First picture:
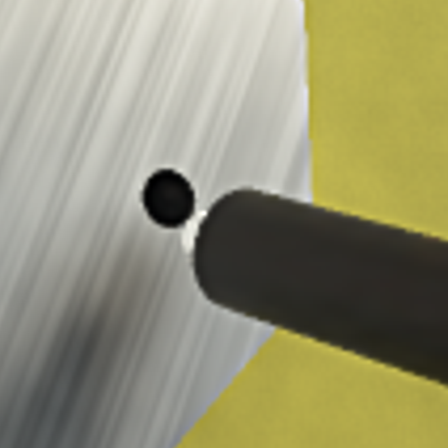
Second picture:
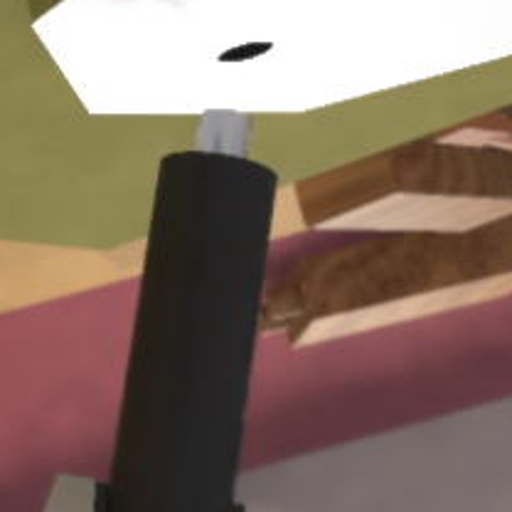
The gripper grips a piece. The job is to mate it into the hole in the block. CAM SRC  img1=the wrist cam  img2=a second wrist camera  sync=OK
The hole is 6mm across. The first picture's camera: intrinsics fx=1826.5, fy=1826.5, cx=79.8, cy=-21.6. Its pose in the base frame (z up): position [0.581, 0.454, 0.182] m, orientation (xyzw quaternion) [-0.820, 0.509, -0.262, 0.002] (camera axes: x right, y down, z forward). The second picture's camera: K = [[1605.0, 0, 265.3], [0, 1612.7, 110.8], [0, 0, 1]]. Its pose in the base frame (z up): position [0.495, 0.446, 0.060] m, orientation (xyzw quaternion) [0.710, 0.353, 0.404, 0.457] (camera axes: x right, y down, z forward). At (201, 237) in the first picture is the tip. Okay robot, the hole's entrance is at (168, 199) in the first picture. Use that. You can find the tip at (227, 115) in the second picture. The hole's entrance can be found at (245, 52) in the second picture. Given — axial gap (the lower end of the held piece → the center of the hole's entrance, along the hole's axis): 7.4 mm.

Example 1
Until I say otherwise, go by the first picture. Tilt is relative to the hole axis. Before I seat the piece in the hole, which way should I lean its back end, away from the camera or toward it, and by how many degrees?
Toward the camera, by 5 degrees.

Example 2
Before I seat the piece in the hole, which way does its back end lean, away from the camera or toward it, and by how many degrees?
Away from the camera, by 5 degrees.

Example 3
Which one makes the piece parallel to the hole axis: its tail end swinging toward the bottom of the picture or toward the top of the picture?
up

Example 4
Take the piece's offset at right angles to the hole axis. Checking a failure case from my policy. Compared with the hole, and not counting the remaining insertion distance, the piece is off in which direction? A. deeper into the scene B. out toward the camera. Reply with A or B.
B

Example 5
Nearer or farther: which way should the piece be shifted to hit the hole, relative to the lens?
Farther
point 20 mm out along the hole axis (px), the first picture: (263, 165)
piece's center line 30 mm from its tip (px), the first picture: (411, 301)
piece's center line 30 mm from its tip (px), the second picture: (184, 399)
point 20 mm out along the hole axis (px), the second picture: (292, 227)
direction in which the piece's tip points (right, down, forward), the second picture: [0.13, -0.94, 0.32]
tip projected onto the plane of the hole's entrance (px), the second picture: (210, 50)
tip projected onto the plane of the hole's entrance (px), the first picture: (168, 247)

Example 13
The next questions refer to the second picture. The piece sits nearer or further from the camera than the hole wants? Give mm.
Nearer, 4 mm.
